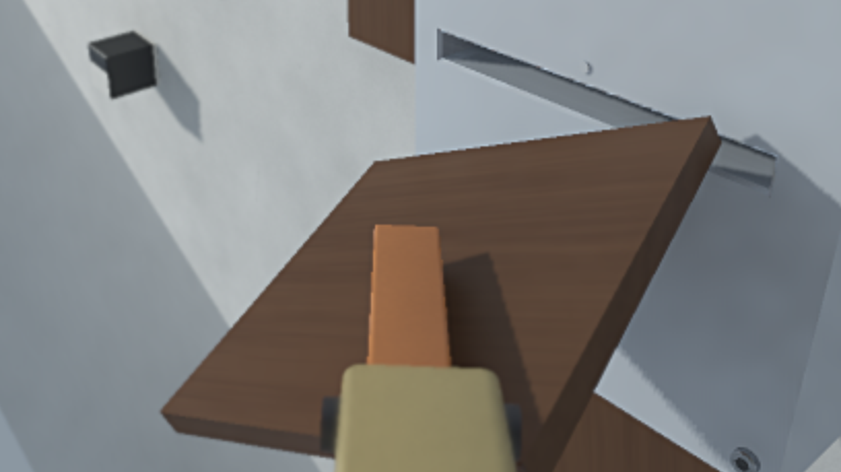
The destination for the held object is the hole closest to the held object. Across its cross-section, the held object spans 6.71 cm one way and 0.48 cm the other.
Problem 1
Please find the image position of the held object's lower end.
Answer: [525, 152]
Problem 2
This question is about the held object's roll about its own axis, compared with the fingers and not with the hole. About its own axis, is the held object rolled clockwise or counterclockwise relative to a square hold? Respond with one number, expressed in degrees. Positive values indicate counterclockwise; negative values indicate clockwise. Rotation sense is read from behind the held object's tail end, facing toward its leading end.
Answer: +26
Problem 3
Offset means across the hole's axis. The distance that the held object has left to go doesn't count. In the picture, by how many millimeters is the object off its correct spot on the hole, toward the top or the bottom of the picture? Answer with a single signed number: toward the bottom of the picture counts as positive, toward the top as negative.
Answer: +4 mm
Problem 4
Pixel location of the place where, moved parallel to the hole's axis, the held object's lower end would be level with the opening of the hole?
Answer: [557, 137]
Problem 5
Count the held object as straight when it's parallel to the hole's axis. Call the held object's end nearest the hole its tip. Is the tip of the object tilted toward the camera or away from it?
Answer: away
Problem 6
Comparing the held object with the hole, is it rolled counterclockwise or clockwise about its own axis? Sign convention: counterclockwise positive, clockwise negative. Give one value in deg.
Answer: +22
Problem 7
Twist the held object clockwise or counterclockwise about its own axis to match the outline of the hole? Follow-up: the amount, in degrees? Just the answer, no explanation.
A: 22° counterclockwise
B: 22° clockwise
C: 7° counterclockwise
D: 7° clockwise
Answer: B
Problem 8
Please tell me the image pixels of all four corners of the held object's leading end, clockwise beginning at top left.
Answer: [375, 160], [711, 114], [722, 142], [387, 180]
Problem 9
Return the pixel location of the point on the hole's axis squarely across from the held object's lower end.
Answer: [548, 116]
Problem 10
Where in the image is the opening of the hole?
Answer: [582, 101]
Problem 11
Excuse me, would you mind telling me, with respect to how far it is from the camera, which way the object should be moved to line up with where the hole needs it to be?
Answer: Nearer the camera
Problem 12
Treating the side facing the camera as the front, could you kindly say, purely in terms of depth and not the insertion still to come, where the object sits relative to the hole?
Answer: Behind it
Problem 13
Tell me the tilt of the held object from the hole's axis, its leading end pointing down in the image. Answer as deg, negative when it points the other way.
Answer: -21
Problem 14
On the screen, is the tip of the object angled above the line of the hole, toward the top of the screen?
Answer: Yes
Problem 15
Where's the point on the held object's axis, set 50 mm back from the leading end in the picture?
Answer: [367, 373]
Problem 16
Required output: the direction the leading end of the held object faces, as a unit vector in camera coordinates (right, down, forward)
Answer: [0.51, -0.62, 0.60]
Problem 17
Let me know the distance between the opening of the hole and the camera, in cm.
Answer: 16.3 cm
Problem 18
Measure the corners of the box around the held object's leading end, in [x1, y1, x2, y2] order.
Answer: [375, 114, 722, 180]
